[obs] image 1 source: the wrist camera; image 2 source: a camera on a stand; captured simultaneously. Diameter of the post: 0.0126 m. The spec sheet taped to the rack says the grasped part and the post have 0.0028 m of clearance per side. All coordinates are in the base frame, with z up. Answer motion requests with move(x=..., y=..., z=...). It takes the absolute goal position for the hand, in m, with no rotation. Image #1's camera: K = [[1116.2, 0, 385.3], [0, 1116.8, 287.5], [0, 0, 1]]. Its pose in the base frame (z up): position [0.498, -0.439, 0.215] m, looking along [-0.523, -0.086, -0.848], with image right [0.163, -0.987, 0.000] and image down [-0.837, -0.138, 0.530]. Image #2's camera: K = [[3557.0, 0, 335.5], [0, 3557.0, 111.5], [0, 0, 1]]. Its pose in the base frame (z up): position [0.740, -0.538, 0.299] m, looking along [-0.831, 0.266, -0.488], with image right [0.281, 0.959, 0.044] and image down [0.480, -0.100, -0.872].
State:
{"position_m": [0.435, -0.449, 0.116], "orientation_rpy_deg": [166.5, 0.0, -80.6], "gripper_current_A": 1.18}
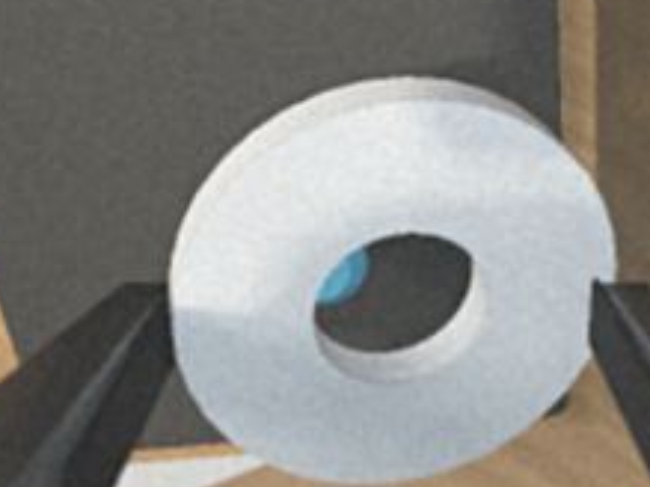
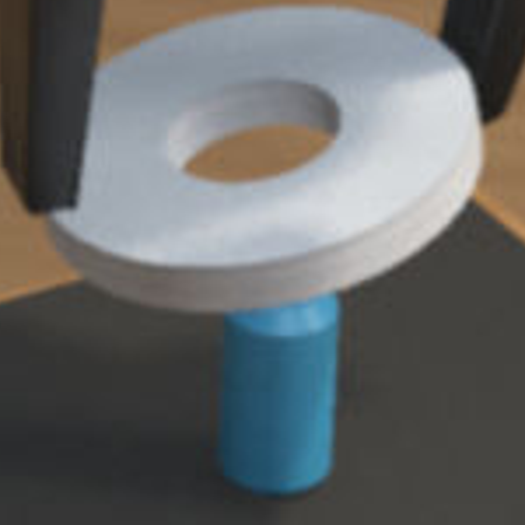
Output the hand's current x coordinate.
0.435 m
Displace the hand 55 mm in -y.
move(x=0.435, y=-0.504, z=0.116)
